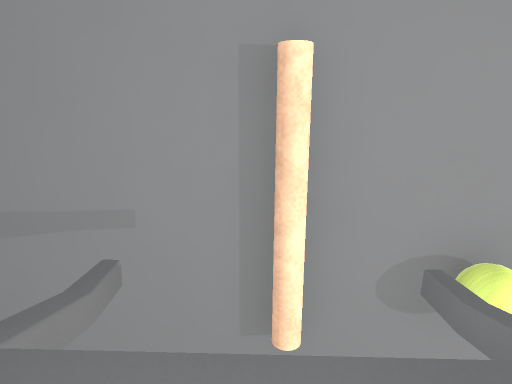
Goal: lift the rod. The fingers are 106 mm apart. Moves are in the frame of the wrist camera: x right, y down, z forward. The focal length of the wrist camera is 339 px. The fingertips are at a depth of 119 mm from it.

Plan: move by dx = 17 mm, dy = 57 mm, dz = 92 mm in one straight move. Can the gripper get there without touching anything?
Yes.

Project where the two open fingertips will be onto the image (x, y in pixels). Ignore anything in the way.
(208, 330) and (377, 335)

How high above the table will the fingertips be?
14 mm

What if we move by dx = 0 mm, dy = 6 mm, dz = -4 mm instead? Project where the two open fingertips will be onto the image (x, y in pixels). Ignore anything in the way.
(117, 293) and (427, 301)

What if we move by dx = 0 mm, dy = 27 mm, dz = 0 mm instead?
(121, 351) and (422, 358)
